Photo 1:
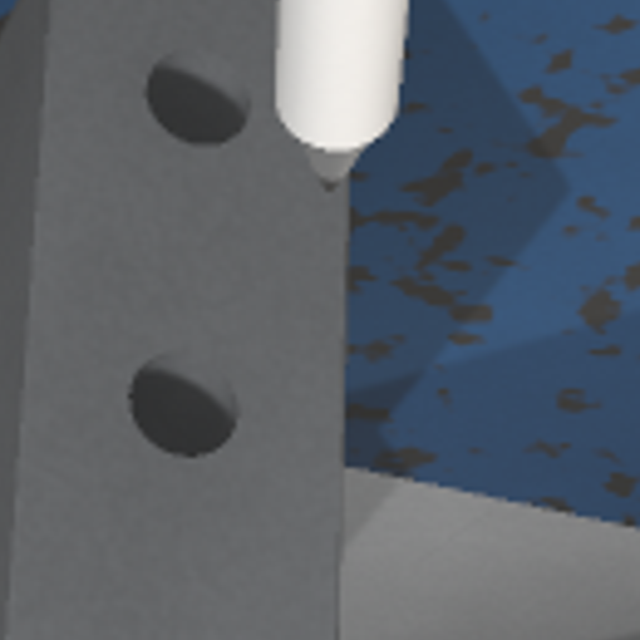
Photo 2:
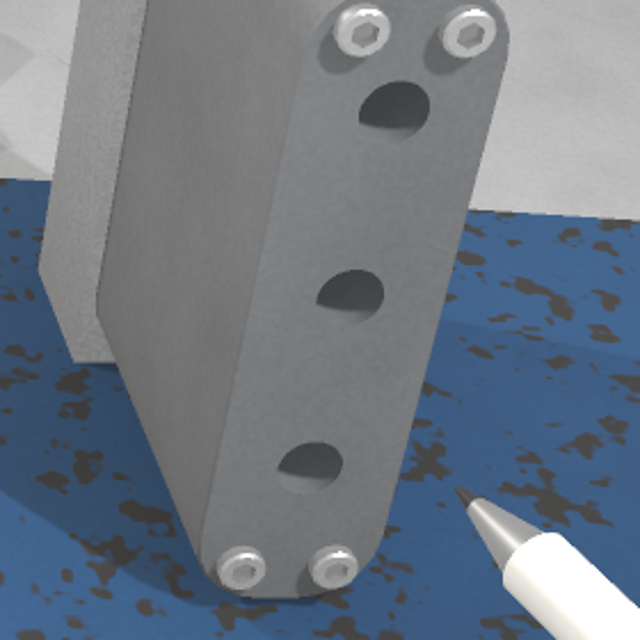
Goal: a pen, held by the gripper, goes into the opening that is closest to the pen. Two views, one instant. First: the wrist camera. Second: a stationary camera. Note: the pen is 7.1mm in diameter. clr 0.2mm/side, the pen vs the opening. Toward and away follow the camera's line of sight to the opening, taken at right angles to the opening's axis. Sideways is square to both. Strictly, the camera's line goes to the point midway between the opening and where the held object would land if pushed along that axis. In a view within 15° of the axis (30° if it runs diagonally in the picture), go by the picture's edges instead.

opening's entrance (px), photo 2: (350, 298)

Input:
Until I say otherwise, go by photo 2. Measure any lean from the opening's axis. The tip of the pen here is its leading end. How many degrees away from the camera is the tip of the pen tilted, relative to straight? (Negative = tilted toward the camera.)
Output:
-8.7°

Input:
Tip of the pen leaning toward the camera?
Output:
Yes
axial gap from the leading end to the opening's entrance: 3.1 cm
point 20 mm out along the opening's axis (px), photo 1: (272, 276)

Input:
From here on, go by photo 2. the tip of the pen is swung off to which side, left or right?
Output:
left

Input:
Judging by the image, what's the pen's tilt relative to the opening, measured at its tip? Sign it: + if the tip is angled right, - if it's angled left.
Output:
-13.1°
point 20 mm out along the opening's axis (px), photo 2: (416, 411)
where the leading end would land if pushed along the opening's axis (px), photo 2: (348, 302)
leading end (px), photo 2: (457, 488)
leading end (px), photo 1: (329, 187)

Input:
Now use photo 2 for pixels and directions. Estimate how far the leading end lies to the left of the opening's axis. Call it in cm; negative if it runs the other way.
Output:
0.0
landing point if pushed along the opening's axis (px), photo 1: (184, 396)
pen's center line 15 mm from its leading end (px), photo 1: (338, 65)
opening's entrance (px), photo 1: (183, 404)

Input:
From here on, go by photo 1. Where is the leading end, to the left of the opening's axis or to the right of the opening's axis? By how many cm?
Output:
0.0 cm

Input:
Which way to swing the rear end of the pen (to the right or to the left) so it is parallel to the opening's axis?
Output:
right
